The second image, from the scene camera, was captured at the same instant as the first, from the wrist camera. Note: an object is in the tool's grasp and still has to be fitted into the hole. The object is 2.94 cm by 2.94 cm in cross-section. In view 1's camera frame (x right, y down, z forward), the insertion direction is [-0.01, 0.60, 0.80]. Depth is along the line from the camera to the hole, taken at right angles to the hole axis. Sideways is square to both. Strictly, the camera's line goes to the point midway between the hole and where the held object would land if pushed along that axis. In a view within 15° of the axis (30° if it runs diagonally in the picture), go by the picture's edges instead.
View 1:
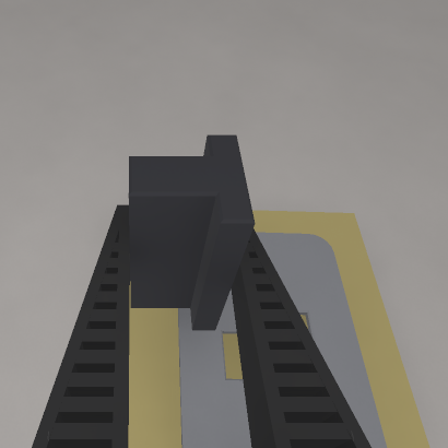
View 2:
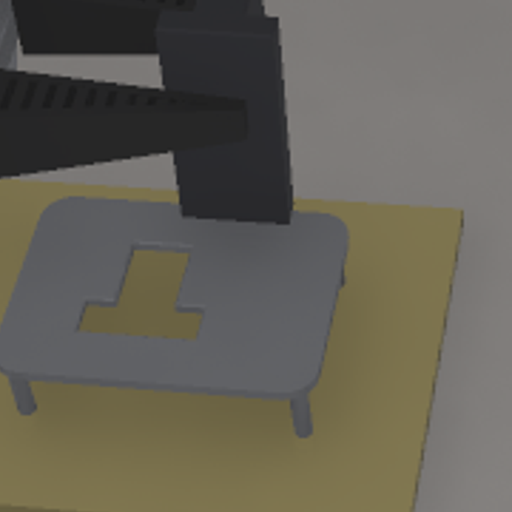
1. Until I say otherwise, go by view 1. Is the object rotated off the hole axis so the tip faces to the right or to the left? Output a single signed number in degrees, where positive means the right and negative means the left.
1.3

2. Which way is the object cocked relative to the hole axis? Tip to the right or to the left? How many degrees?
Right, 1.3 deg

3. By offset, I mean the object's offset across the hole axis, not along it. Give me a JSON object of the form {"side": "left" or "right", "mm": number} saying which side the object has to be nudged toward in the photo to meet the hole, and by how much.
{"side": "right", "mm": 40.3}

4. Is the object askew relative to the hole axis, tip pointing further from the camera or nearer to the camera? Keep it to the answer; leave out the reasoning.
Nearer

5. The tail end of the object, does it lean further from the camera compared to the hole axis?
Yes

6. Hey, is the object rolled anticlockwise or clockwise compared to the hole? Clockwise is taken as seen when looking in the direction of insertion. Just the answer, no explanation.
Anticlockwise

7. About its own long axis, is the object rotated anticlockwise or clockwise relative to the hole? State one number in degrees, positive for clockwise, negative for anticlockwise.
-1.8

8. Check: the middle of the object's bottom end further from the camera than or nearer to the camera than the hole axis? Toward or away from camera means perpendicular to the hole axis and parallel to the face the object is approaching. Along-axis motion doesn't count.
Further

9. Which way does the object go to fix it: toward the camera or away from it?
Toward the camera, 1.6 mm.
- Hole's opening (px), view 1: (270, 355)
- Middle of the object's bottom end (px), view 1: (170, 292)
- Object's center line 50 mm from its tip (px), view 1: (181, 212)
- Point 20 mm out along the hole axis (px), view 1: (286, 336)
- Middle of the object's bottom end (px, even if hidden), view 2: (244, 184)
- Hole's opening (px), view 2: (148, 288)
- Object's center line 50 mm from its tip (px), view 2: (229, 45)
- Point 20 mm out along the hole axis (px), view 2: (136, 236)
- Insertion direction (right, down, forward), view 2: [0.05, 0.65, 0.76]
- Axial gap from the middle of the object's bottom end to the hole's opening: 5.7 mm
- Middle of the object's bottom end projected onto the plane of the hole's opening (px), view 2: (246, 199)
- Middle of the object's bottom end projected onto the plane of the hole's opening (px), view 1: (169, 298)
